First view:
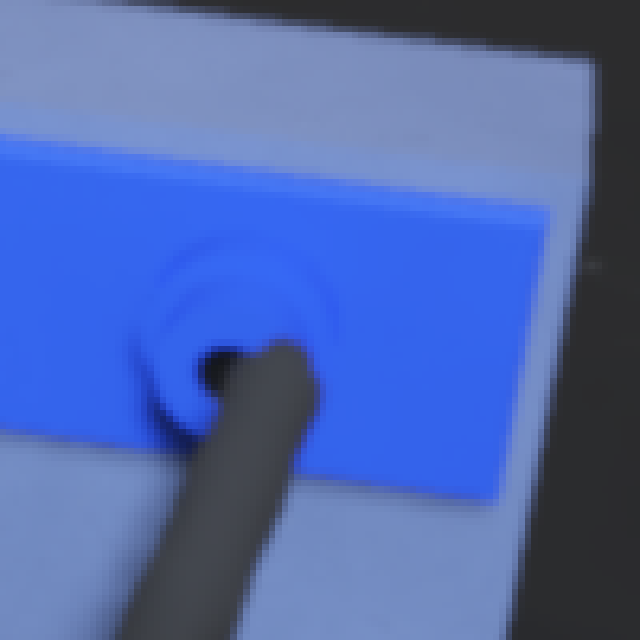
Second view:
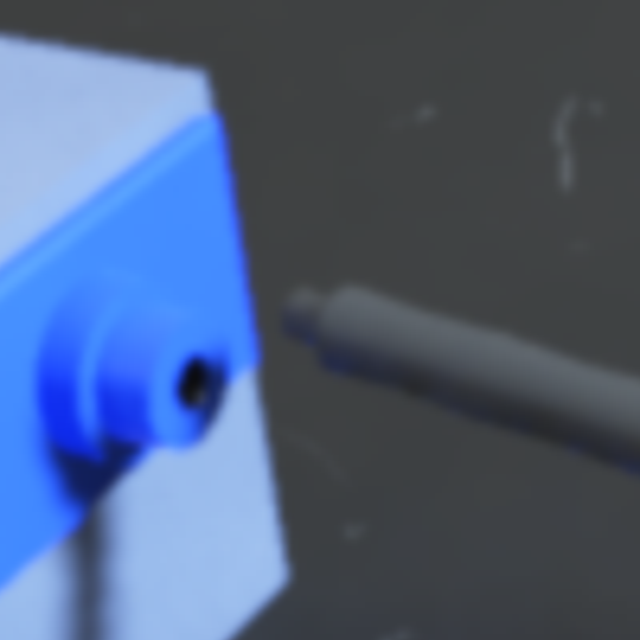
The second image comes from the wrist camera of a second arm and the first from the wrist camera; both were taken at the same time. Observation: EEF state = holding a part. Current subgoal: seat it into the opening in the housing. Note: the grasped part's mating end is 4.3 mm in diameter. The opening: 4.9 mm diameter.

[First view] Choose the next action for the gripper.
Swing the part's rear end 4° to the right and 4° nearer to the camera, pivoting on its tip. Move the part 4.1 mm to the left and 6.4 mm further from the camera. Then guide it straight in.
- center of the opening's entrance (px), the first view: (227, 374)
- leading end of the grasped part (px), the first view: (287, 361)
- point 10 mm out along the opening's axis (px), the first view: (210, 430)
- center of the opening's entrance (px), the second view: (191, 382)
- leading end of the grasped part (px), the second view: (295, 313)
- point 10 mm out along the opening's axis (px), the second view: (290, 405)
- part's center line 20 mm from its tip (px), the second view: (493, 379)
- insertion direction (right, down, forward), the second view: [-0.89, -0.18, 0.42]
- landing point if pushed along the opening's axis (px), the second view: (214, 296)
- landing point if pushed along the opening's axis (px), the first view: (298, 317)
